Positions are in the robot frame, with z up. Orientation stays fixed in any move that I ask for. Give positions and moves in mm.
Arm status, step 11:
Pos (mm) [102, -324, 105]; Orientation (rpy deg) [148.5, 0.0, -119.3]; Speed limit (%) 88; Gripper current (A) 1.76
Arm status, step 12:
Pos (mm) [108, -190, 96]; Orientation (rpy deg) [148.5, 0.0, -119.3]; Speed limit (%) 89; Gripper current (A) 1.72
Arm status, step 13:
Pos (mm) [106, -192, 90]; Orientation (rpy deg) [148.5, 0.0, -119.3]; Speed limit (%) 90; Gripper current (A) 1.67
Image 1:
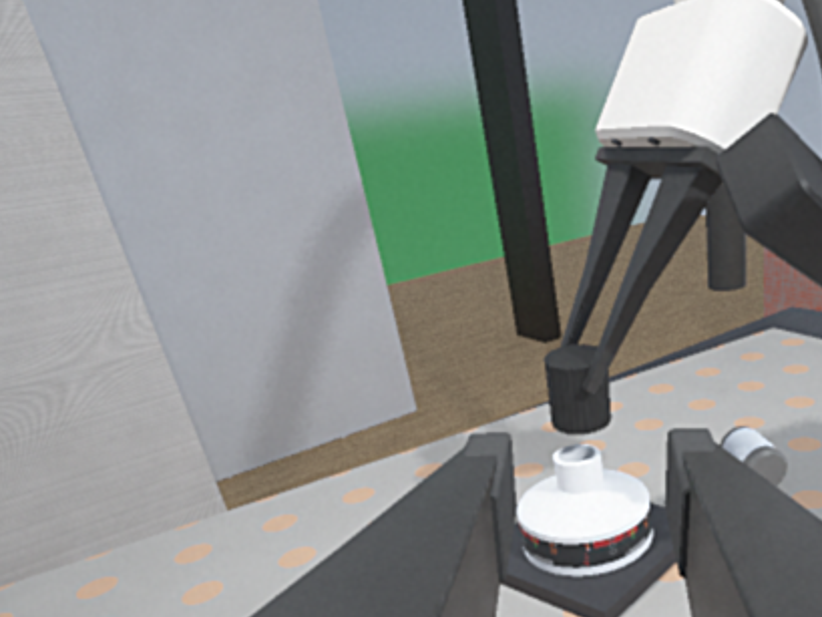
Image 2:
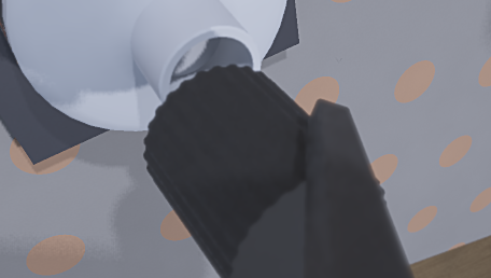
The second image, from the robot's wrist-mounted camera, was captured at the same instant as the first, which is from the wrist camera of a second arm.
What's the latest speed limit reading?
90%
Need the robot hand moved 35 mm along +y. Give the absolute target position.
[106, -157, 90]
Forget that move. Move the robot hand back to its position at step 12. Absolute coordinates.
[108, -190, 96]
